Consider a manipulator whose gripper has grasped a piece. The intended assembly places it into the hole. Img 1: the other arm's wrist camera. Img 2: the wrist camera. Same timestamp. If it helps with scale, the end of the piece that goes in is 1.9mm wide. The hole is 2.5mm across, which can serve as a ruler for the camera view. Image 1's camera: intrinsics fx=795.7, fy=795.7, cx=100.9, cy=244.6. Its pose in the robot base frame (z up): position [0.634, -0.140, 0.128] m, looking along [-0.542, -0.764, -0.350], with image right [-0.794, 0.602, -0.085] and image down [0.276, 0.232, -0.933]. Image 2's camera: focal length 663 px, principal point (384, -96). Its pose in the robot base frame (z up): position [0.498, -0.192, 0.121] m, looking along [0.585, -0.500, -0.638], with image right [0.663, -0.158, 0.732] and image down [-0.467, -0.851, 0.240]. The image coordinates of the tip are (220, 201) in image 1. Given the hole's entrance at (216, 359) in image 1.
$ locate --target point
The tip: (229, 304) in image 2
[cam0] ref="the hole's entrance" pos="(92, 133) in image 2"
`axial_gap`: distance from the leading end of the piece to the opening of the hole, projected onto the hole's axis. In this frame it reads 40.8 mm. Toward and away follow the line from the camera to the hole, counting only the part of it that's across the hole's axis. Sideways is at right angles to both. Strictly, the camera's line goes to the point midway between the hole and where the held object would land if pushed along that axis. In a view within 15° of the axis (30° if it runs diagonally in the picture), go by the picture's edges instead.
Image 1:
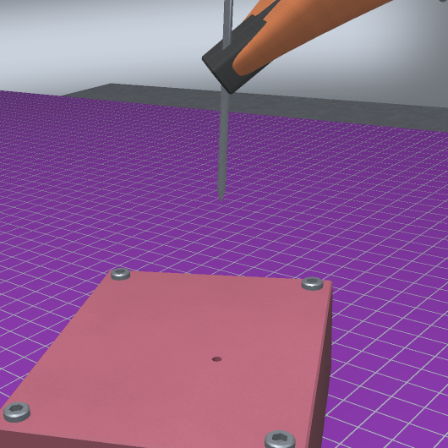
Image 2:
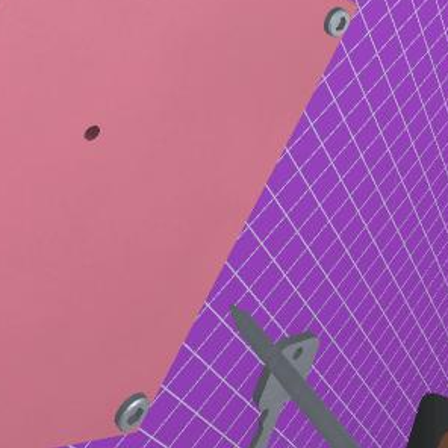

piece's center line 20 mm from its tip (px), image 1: (224, 116)
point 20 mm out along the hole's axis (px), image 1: (214, 285)
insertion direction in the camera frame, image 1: [0.09, 0.93, 0.35]
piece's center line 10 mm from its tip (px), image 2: (279, 366)
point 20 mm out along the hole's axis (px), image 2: (157, 199)
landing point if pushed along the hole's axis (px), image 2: (75, 139)
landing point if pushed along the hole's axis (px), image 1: (226, 357)
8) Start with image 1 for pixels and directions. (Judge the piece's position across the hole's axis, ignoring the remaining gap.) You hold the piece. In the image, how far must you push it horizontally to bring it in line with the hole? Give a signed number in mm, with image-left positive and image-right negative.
+2 mm
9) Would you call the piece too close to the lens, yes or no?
No
